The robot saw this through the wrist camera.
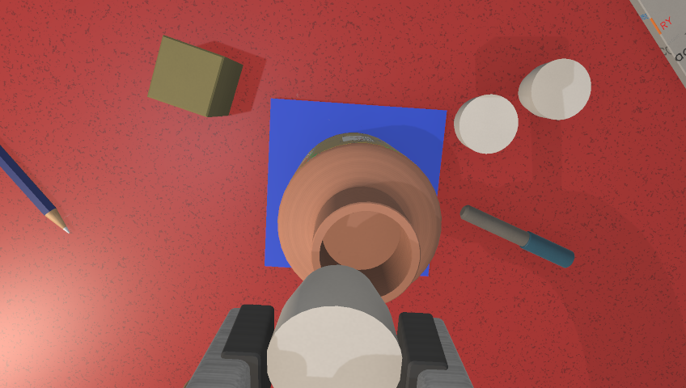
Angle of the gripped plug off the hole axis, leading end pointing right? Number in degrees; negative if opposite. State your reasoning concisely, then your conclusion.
Leading end at (337, 300)
20 mm back along its center line: (335, 343)
If it were straight, that would be at (337, 334)
The difference has a component of 3.3 px left
At about 3.99 px/mm, that's 3.3 / 3.99 = 0.8 mm
Its tail end leans asin(0.8 / 20) = 2° that way, so its leading end points right
Answer: +2
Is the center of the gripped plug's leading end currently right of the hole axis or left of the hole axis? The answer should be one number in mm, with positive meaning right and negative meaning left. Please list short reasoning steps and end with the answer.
Leading end at (337, 300), hole at (365, 256)
Gap along the axis ≈ 20.0 mm
Pushed straight in, it lands at (336, 274)
Its miss has a component of 30.5 px left
Scale that way ≈ 2.96 px/mm
Offset = 30.5 / 2.96 = 10.3 mm
Answer: -10.3
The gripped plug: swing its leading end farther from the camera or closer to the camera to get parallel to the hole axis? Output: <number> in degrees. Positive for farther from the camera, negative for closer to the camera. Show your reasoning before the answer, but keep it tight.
Leading end at (337, 300)
20 mm back along its center line: (335, 343)
If it were straight, that would be at (337, 334)
The difference has a component of 9.0 px farther from the camera
At about 3.67 px/mm, that's 9.0 / 3.67 = 2.5 mm
Its tail end leans asin(2.5 / 20) = 7° that way, so its leading end points closer to the camera
Answer: +7
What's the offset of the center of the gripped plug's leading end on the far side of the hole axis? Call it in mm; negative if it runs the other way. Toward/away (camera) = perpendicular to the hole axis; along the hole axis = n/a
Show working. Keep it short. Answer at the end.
Leading end at (337, 300), hole at (365, 256)
Gap along the axis ≈ 20.0 mm
Pushed straight in, it lands at (336, 274)
Its miss has a component of 16.0 px farther from the camera
Scale that way ≈ 2.81 px/mm
Offset = 16.0 / 2.81 = 5.7 mm
Answer: +5.7
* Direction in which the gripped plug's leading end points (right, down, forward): [0.03, -0.31, 0.95]
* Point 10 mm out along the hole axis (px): (367, 266)
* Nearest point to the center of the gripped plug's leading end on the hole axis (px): (370, 278)
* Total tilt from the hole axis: 7°
